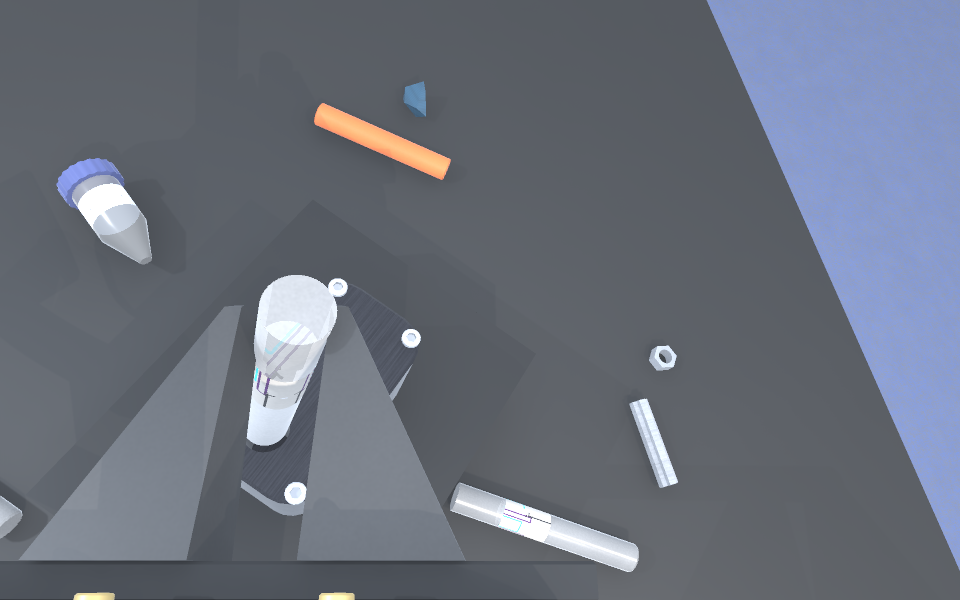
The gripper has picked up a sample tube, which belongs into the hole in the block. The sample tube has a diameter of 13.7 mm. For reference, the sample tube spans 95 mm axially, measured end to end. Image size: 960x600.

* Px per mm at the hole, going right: 3.4
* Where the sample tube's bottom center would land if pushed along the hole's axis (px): (265, 425)
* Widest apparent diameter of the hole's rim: 50 px
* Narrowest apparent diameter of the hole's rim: 46 px

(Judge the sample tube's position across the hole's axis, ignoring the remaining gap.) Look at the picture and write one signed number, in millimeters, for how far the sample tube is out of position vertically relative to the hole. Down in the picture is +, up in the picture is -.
-0.9 mm

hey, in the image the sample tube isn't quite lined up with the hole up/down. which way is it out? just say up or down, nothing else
up
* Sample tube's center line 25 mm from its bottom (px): (271, 404)

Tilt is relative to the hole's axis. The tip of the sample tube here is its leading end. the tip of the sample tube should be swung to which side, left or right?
right

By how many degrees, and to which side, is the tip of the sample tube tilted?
6° to the left
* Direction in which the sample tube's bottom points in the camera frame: [-0.36, 0.39, 0.85]
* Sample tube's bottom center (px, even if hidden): (265, 424)

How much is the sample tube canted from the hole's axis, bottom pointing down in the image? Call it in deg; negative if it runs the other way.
+1

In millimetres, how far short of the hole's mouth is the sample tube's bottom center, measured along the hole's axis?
Hard to tell when looking along the axis: probably 0 to 10 mm. A side view would help.
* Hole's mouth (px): (265, 428)
